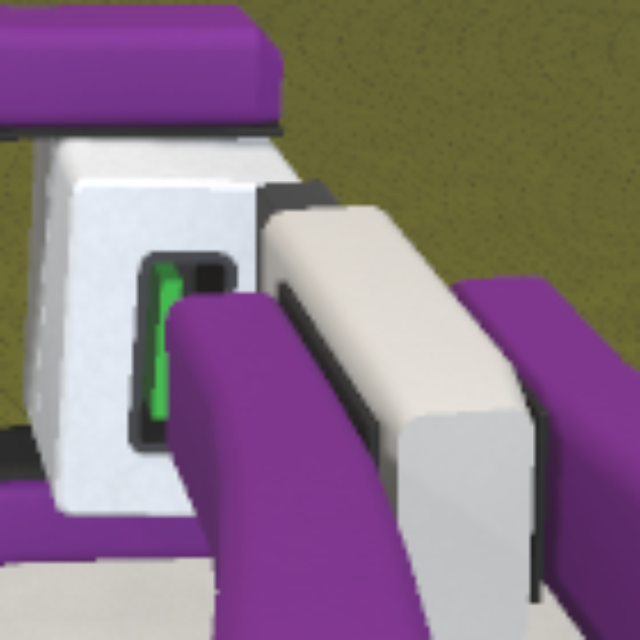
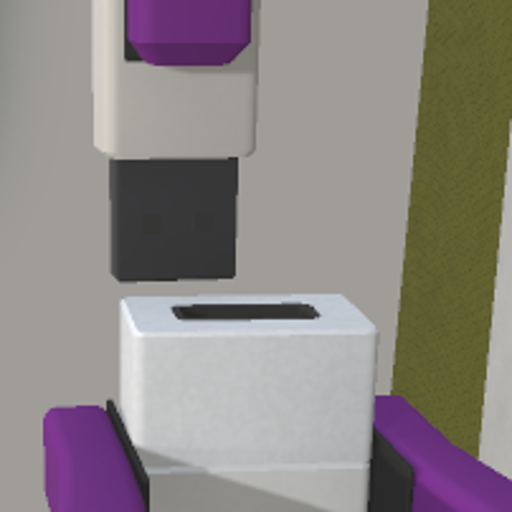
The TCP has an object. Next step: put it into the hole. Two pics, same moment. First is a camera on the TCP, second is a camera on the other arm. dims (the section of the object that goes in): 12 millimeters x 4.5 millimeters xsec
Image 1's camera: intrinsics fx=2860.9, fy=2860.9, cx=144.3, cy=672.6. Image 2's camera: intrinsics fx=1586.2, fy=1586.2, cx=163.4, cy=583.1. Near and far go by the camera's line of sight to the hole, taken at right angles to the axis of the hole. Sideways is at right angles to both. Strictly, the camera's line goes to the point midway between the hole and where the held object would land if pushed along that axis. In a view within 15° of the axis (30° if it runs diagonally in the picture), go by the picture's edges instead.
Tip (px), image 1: (289,272)
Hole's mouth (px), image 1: (182,354)
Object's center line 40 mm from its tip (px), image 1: (427,479)
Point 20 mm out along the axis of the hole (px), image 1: (230,453)
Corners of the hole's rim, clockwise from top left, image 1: (150,261), (227,263), (212,445), (138,443)
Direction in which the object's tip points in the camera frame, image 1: [-0.13, -0.40, 0.91]
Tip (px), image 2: (172,276)
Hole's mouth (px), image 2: (245,312)
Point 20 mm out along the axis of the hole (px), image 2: (252,98)
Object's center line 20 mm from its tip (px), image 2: (175,66)
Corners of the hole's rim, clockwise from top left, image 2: (177,307), (303,305), (314,317), (184,319)
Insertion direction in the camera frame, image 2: [-0.01, 0.92, 0.38]
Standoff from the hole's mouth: 0.002 m
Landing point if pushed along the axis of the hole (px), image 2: (171,298)
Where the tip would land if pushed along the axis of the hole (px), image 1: (283,262)
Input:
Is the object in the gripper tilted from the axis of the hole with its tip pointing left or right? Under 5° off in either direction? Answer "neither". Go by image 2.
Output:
neither
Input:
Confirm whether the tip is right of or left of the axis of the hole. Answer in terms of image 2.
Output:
Left
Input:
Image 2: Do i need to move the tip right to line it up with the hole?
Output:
Yes
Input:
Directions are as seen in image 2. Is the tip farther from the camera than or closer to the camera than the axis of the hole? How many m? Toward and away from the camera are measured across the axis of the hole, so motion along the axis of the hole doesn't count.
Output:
Farther, 0.005 m
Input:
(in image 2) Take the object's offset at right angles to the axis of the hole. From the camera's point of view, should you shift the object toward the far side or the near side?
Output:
The near side
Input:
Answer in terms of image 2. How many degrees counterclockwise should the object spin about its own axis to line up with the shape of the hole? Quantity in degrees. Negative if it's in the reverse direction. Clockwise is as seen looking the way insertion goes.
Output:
-5
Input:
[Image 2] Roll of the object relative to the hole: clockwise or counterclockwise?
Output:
Counterclockwise
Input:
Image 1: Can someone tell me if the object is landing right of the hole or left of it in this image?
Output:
It's landing right of it.
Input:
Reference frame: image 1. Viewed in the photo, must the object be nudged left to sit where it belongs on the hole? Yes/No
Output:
Yes
